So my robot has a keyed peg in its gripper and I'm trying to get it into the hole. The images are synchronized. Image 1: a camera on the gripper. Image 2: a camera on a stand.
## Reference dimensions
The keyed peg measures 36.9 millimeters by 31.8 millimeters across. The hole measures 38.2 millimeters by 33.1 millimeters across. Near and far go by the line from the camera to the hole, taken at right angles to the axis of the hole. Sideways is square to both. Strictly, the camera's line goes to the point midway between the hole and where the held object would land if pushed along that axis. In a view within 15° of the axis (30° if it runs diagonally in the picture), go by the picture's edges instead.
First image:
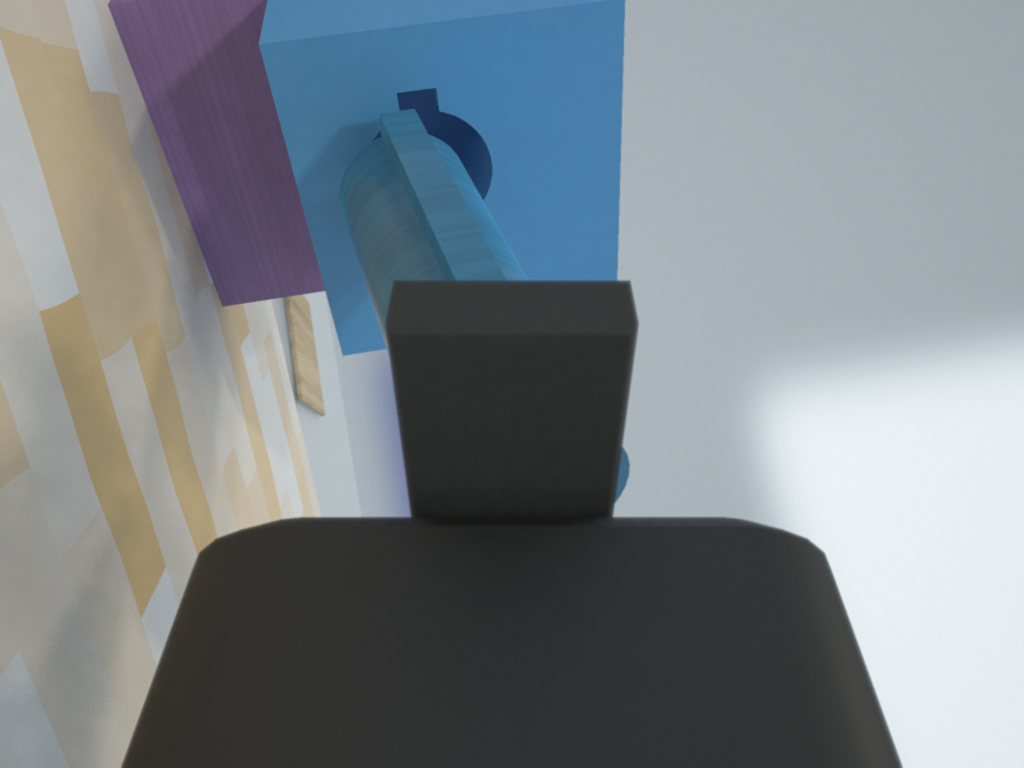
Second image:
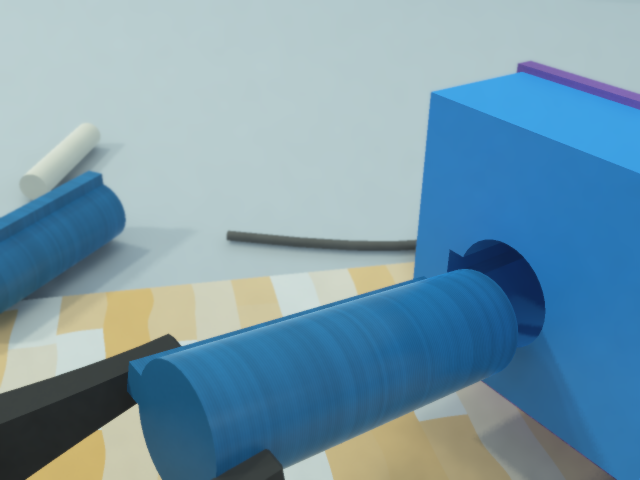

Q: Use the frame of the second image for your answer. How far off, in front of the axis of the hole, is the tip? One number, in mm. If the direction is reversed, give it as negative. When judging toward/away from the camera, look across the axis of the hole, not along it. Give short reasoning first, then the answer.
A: The second image: tip at x=472, y=322, hole at x=499, y=293
The first image: tip at x=404, y=192, hole at x=428, y=174
Let g be the gap along the axis, d the offset away from the second image's camera, and s the offset downward in the second image
s ≈ 4.3 mm
In the second image it looks 10.6 mm out along the axis: 0.74 g + 0.67 d - 0.01 s = 10.6
In the first image it looks 3.2 mm out along the axis: 0.44 g - 0.67 d + 0.6 s = 3.2
Solving: g = 9.5 mm, d = 5.3 mm
Answer: -5.3

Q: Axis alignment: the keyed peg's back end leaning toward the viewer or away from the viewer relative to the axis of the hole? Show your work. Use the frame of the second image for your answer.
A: Tip at x=472, y=322
50 mm back along its center line: x=344, y=369
If it were straight, that would be at x=333, y=385
The difference has a component of 14.4 px toward the viewer
At about 1.9 px/mm, that's 14.4 / 1.9 = 7.6 mm
Its back end leans asin(7.6 / 50) = 9° that way, so its tip points away from the viewer
Answer: Toward

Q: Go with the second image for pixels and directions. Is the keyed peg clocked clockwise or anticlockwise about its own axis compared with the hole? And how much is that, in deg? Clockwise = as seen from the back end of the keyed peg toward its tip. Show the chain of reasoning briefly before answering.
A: Across its tip, its midline runs from x=426, y=291 to x=522, y=357
Matched to the hole, that would run from x=425, y=295 to x=523, y=353
So it's rolled about 4° clockwise
Answer: 4 degrees clockwise
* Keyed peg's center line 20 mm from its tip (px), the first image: x=423, y=236
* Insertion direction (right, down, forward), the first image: [-0.17, -0.65, 0.74]
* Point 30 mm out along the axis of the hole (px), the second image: x=423, y=327
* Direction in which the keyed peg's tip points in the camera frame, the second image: [0.76, -0.17, 0.63]
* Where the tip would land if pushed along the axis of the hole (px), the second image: x=494, y=312
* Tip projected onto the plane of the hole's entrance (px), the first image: x=401, y=175

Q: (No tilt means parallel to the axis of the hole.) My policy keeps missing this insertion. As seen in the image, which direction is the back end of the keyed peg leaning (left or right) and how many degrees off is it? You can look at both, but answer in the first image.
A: Right, 8 degrees

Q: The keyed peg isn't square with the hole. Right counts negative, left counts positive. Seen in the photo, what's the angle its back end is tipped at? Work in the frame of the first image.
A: -8°
